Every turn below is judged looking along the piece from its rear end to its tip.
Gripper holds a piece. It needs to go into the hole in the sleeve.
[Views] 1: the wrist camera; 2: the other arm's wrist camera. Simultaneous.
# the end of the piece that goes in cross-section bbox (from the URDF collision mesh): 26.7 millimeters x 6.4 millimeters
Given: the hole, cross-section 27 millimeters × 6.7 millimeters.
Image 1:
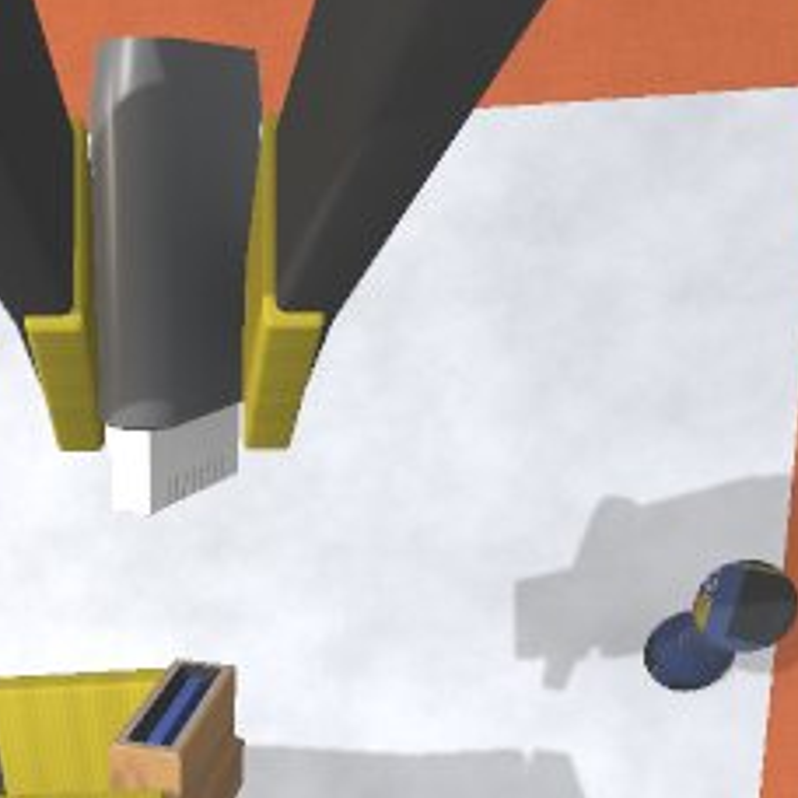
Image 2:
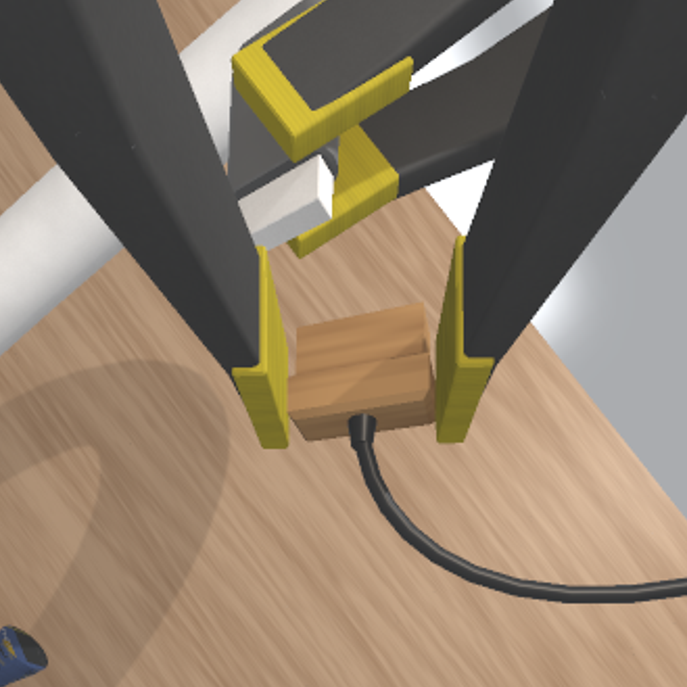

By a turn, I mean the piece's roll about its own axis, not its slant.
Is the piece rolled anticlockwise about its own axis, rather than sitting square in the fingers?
No
